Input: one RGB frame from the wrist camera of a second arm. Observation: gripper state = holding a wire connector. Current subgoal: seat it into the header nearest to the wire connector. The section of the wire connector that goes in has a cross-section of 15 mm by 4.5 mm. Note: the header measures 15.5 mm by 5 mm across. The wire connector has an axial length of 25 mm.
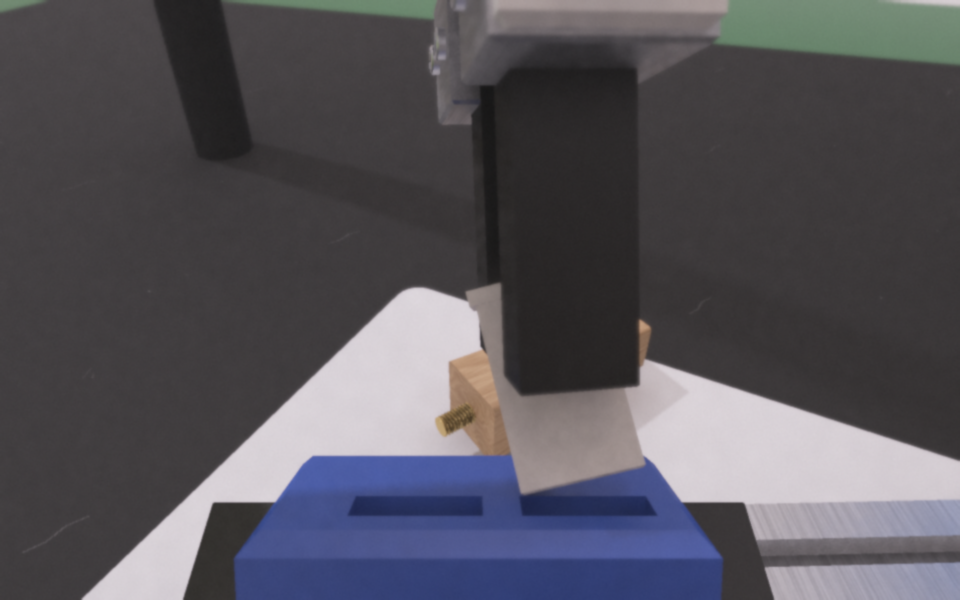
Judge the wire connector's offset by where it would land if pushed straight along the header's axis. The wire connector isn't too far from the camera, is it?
Yes, it is.

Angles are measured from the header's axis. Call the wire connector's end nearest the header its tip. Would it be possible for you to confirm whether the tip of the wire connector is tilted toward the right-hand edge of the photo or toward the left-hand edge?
It is tilted toward the right-hand edge.

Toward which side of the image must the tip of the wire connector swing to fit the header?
Left

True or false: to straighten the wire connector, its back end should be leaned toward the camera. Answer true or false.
true
